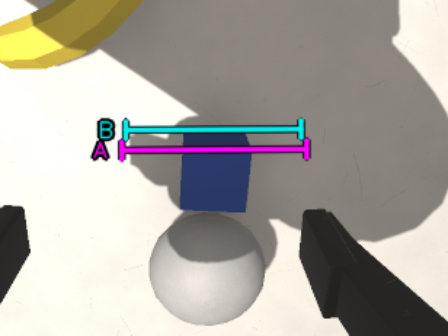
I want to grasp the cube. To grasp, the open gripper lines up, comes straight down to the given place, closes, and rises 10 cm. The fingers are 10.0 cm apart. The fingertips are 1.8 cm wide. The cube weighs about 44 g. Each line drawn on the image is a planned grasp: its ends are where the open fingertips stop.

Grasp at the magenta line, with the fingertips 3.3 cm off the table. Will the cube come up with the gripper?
Yes
